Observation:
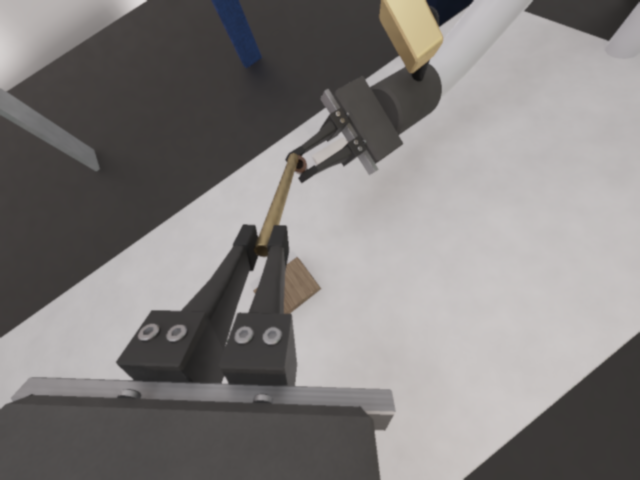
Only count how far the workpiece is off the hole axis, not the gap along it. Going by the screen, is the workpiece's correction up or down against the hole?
The correction is down on the screen.

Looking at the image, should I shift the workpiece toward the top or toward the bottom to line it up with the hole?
Shift it toward the bottom of the image.

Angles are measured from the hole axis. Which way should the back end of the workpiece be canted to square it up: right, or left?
It should be canted right.

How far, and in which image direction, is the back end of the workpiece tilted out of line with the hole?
3° to the left

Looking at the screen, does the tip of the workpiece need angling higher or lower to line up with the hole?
Lower

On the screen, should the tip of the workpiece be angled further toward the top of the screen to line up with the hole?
No

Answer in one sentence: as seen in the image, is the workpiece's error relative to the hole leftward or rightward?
Its error is leftward.
